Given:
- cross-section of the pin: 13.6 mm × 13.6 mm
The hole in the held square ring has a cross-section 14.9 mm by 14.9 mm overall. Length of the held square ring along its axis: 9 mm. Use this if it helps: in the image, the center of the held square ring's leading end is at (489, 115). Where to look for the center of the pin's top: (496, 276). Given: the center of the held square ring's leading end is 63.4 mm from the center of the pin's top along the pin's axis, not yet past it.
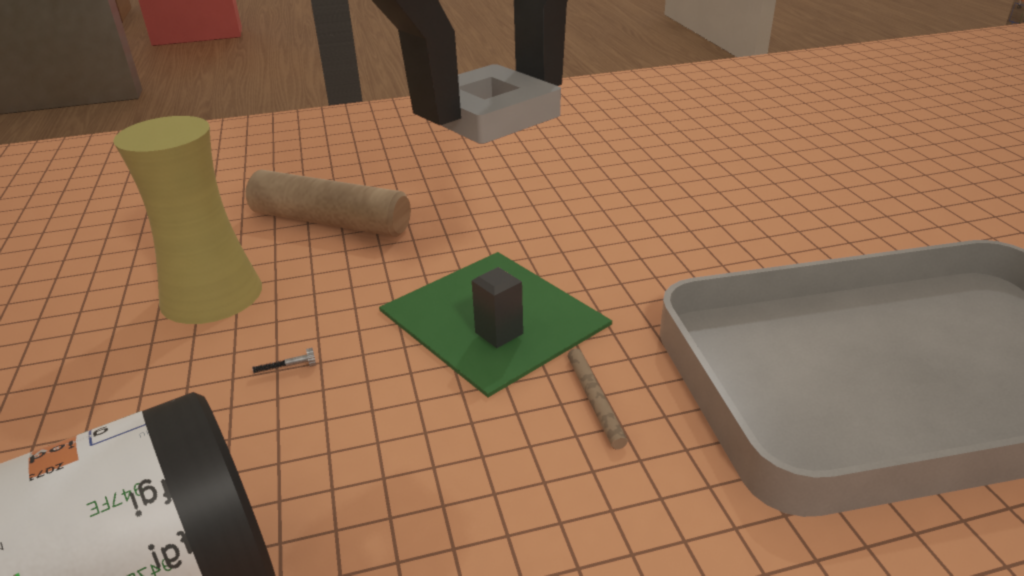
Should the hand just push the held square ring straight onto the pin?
Yes. It's lined up and straight, so push it straight on.
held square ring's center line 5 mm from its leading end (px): (488, 100)
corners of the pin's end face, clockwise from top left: (478, 276), (498, 266), (514, 277), (494, 286)
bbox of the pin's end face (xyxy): [478, 266, 514, 286]
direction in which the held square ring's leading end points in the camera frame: [0.02, 0.82, 0.56]
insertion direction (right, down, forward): [0.03, 0.83, 0.56]
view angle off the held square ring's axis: 69°
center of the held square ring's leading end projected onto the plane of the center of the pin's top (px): (496, 276)
